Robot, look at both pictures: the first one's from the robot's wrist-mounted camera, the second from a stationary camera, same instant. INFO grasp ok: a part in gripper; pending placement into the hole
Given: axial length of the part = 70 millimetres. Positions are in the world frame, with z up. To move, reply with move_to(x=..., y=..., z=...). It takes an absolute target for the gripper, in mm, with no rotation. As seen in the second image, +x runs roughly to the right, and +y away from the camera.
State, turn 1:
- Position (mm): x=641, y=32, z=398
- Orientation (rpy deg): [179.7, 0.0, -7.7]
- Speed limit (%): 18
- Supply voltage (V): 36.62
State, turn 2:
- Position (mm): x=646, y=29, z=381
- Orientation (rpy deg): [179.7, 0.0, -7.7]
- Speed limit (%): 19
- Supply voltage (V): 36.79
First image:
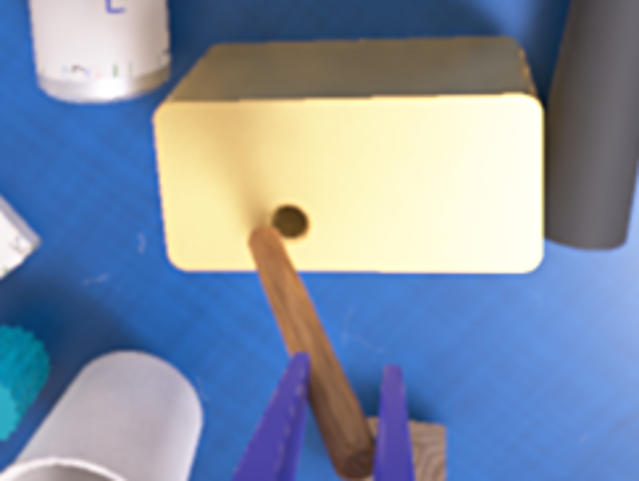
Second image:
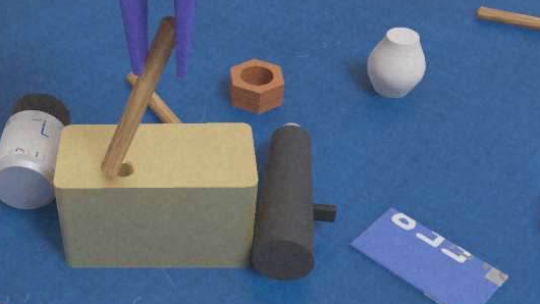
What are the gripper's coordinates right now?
x=646, y=29, z=381
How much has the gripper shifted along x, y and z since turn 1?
x=5, y=-3, z=-17
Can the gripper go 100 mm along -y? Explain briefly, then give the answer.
Now at x=646, y=29, z=381
Move by x=0, y=-100, z=0
x: 646 + 0 = 646
y: 29 - 100 = -71
z: 381 + 0 = 381
So: move_to(x=646, y=-71, z=381)
